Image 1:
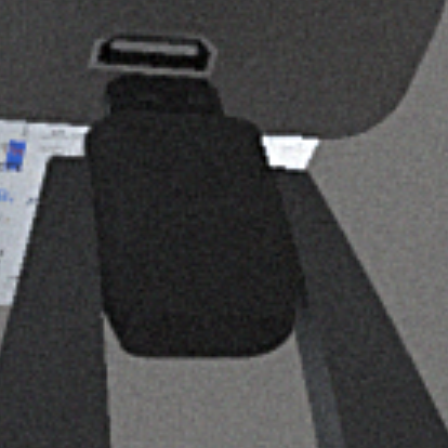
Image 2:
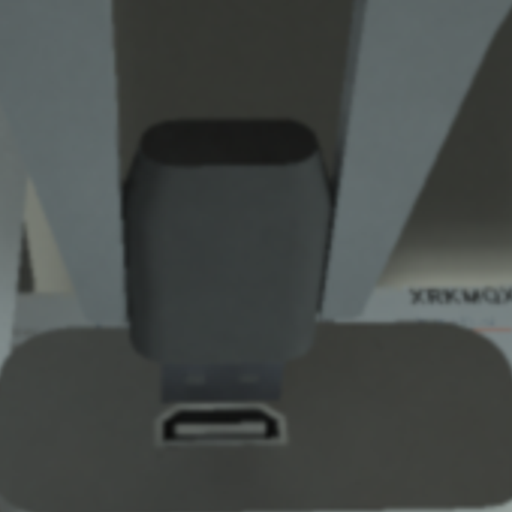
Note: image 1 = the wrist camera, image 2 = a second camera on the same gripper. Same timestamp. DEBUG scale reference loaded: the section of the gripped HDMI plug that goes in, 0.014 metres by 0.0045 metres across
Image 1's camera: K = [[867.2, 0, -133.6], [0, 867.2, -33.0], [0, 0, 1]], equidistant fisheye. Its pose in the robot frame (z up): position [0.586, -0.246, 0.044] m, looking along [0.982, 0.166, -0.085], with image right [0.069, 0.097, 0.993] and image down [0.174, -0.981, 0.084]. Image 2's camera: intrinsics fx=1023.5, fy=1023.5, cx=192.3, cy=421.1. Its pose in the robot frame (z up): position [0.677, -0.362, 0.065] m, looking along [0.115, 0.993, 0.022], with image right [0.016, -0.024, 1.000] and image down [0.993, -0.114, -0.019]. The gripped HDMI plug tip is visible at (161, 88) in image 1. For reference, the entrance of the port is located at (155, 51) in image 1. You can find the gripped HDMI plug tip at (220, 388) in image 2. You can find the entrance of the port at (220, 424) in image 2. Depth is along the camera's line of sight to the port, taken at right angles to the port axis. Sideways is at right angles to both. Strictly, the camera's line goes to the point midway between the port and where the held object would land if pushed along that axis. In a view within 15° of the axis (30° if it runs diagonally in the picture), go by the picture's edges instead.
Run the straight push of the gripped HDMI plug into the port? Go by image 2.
Yes. It's lined up and straight, so slide it straight in.
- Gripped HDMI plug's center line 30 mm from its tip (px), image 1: (201, 296)
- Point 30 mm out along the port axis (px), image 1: (194, 240)
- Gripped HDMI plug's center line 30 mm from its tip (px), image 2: (227, 183)
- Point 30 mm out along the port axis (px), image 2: (228, 237)
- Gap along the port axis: 6.8 mm
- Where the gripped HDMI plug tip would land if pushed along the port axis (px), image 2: (218, 425)
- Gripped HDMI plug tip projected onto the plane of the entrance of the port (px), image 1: (153, 52)
